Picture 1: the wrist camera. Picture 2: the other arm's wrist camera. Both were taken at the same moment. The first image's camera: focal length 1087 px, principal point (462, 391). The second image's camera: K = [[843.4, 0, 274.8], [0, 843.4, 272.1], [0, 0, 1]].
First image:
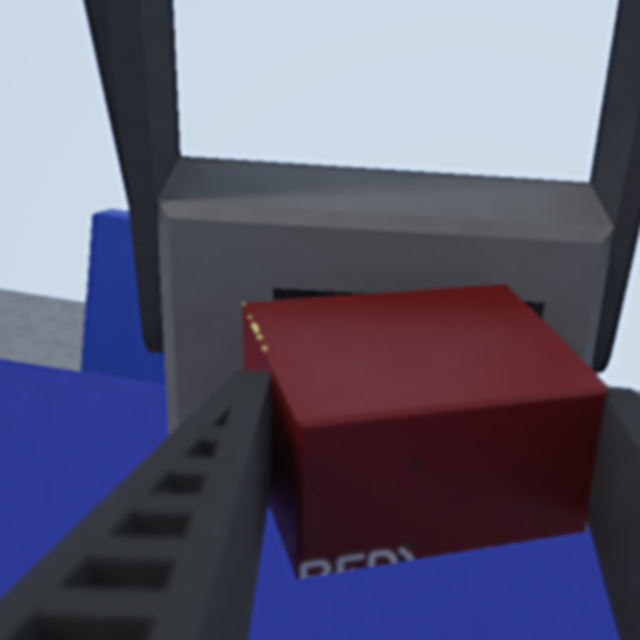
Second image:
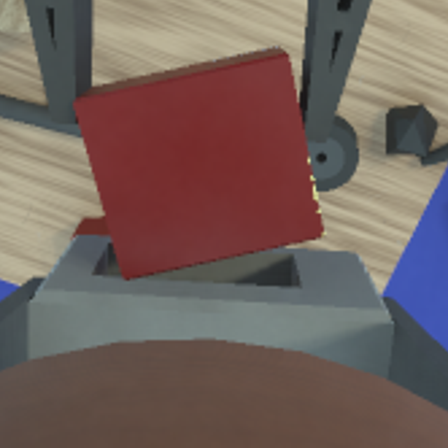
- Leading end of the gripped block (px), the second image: (224, 243)
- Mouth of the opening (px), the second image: (199, 264)
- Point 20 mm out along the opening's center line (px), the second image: (205, 168)
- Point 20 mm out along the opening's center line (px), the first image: (408, 431)

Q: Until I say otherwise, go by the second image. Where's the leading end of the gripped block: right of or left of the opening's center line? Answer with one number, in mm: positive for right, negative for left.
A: 4.8

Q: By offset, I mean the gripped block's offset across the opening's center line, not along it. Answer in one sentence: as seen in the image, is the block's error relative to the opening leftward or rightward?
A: Its error is rightward.
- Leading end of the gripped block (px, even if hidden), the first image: (375, 359)
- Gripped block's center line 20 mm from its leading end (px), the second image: (201, 147)
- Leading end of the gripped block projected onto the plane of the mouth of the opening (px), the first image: (375, 342)
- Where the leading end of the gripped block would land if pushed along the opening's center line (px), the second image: (222, 270)
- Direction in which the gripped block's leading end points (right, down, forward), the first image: [-0.35, -0.46, 0.82]
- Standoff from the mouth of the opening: 5.7 mm
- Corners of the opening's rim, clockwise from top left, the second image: (108, 242), (293, 254), (301, 288), (90, 275)

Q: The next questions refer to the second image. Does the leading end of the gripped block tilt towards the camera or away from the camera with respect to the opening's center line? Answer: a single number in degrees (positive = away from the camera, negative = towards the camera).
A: 1.0

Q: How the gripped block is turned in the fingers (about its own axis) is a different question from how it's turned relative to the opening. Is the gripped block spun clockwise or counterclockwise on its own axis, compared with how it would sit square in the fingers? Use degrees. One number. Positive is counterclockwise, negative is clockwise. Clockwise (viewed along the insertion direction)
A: 0.8
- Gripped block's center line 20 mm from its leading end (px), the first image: (417, 425)

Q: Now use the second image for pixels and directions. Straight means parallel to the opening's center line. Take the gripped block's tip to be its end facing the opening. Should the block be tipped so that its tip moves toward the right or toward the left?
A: Its tip should move toward the left.

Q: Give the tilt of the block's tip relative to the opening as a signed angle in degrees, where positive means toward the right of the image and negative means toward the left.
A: +16.4°

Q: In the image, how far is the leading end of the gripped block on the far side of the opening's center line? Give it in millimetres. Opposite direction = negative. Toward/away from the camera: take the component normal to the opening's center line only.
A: -3.6
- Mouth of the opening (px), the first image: (405, 365)
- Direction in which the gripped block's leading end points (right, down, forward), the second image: [0.20, 0.92, 0.32]

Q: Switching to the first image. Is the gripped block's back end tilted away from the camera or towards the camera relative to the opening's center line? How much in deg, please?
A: 0.1° away

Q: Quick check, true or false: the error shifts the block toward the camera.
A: True

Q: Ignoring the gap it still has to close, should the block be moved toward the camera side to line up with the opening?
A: No
